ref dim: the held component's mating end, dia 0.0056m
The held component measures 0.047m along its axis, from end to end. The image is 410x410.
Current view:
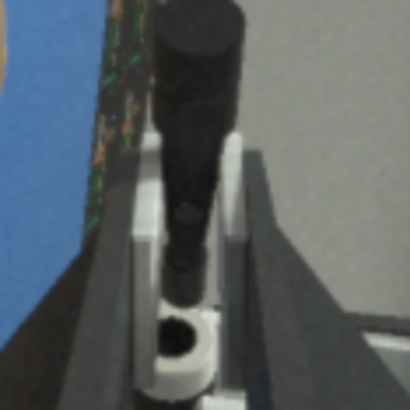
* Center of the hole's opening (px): (171, 337)
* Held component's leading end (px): (182, 291)
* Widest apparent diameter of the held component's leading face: 45 px
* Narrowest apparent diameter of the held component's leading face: 37 px
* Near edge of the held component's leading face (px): (182, 310)
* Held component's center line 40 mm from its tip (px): (196, 70)
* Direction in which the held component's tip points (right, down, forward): [-0.04, 0.59, 0.80]
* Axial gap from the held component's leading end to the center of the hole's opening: 9.7 mm
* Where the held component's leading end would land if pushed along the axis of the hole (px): (182, 336)
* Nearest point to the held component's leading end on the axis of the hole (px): (171, 292)
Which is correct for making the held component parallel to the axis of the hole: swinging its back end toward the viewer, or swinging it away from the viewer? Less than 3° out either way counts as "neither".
neither
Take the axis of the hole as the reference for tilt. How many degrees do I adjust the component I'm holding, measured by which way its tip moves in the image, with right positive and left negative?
2°
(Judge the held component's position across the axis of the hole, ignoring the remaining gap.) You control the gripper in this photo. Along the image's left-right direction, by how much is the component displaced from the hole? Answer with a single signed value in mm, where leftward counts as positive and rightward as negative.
-1.4 mm
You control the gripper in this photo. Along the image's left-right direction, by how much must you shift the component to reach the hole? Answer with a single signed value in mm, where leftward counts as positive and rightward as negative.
+1.4 mm
